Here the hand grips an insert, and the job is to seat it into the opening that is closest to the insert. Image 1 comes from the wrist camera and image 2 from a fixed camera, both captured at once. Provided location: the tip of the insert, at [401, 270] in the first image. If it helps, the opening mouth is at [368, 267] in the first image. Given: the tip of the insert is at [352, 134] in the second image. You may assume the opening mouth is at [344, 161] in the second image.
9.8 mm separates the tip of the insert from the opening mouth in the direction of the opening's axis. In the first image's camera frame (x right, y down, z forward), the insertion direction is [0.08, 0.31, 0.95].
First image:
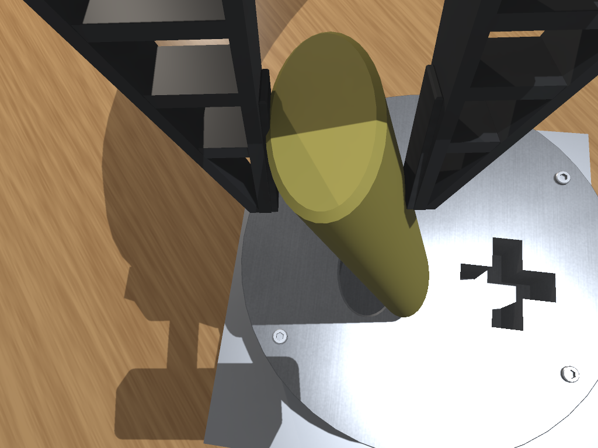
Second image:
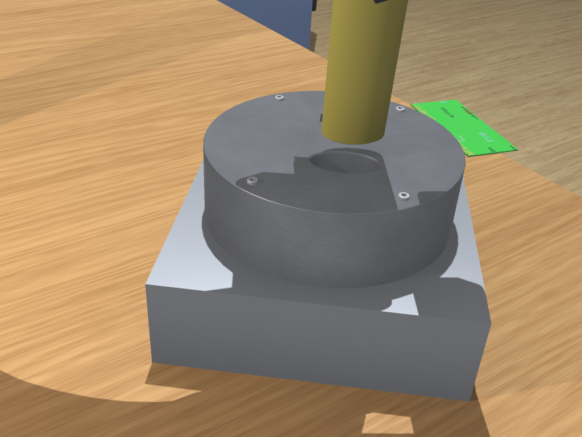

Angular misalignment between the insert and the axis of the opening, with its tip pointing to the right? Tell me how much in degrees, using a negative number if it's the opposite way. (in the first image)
13

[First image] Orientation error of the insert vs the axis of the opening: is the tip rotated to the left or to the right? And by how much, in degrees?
13 deg right

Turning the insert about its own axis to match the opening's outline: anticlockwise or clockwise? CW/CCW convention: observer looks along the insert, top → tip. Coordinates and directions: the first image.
clockwise

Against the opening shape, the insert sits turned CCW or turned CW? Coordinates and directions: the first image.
CCW
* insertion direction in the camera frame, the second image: [-0.05, 0.83, 0.55]
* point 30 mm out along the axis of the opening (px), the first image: [374, 244]

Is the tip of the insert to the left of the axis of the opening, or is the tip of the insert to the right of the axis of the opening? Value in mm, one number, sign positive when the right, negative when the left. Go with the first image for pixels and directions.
10

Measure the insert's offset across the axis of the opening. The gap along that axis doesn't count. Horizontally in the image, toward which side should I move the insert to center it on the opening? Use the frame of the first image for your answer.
The left.
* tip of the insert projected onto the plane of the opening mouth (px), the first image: [397, 276]
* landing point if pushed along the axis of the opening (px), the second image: [350, 152]

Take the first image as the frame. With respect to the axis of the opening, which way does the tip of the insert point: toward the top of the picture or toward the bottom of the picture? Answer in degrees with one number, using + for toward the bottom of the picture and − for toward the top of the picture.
1

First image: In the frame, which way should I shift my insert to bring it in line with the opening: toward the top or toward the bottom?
top

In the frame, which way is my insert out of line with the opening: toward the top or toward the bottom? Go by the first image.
bottom
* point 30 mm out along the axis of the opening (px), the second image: [351, 103]
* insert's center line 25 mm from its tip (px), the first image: [391, 251]
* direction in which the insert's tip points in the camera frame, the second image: [-0.04, 0.68, 0.73]
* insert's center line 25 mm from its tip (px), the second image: [358, 91]

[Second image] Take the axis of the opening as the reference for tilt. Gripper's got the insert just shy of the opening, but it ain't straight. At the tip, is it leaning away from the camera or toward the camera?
Away

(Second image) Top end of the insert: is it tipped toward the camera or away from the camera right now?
toward
